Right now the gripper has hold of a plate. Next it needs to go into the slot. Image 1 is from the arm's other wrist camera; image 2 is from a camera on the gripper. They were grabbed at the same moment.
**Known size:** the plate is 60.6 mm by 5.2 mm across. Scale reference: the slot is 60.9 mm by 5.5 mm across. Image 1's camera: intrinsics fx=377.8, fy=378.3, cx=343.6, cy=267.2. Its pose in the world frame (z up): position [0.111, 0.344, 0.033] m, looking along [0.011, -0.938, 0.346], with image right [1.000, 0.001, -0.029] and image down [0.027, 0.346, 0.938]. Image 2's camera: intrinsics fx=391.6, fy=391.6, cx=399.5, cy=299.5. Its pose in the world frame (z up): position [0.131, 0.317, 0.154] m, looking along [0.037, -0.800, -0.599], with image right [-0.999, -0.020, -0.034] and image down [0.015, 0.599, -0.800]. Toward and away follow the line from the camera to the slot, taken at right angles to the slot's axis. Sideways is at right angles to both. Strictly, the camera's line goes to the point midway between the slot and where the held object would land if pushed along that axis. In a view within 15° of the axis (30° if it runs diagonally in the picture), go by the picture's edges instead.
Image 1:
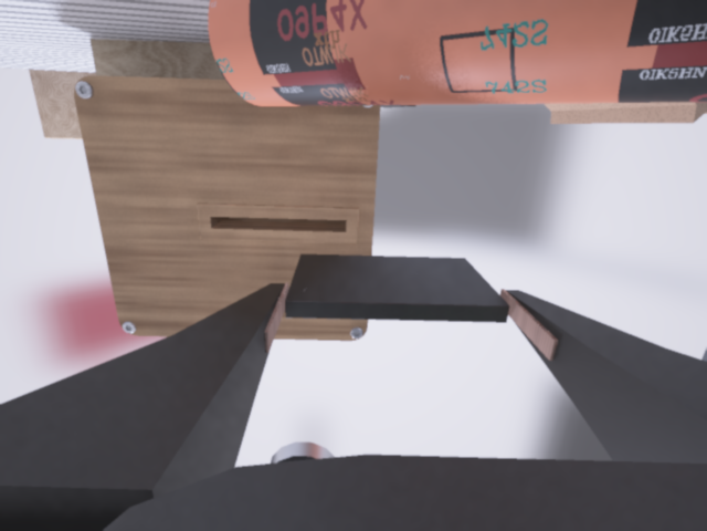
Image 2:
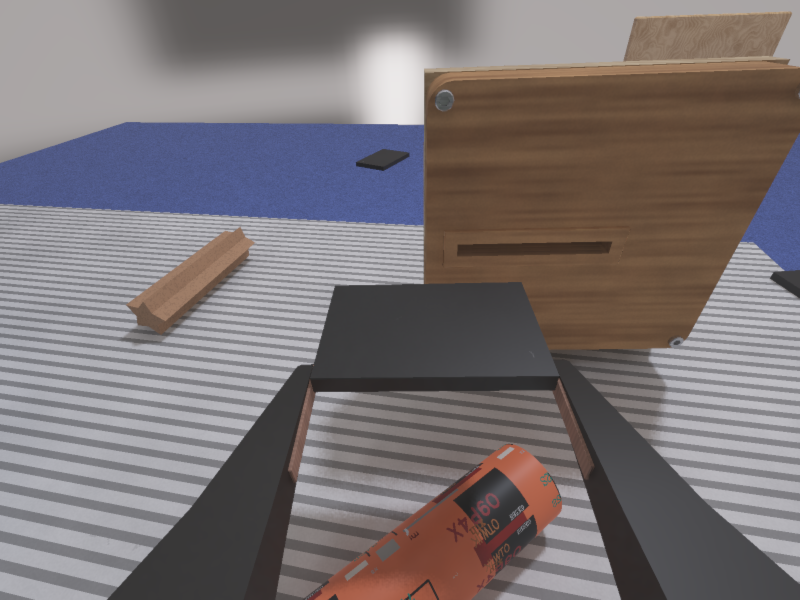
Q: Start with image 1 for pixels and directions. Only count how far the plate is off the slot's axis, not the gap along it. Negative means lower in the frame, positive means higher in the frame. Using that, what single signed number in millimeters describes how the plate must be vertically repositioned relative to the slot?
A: +6.0 mm
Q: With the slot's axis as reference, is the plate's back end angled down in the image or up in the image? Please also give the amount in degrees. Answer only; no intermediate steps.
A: 0°
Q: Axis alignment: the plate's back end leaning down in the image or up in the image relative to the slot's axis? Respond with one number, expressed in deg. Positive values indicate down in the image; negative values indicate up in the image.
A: 0
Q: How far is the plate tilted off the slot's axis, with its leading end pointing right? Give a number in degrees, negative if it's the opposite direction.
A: 0
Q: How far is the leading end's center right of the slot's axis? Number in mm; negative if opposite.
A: +43.7
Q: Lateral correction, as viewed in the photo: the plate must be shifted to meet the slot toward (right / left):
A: Left
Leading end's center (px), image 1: [382, 262]
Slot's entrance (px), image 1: [278, 224]
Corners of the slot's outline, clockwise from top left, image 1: [210, 216], [346, 220], [346, 232], [211, 228]
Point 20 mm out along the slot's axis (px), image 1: [270, 236]
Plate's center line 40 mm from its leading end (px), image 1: [396, 311]
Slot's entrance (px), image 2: [533, 249]
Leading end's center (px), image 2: [427, 289]
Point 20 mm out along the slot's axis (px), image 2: [547, 276]
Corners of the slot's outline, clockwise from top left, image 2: [457, 244], [612, 241], [608, 253], [456, 256]
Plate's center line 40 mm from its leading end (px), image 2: [432, 383]
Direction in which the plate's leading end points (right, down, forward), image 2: [0.02, -0.60, 0.80]
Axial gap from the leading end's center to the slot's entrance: 33.9 mm
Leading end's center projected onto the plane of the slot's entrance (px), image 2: [424, 240]
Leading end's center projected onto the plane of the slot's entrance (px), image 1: [375, 237]
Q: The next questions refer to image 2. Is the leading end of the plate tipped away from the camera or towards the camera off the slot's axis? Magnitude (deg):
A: 0°
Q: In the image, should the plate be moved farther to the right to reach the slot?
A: Yes
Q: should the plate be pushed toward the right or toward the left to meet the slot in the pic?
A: toward the right
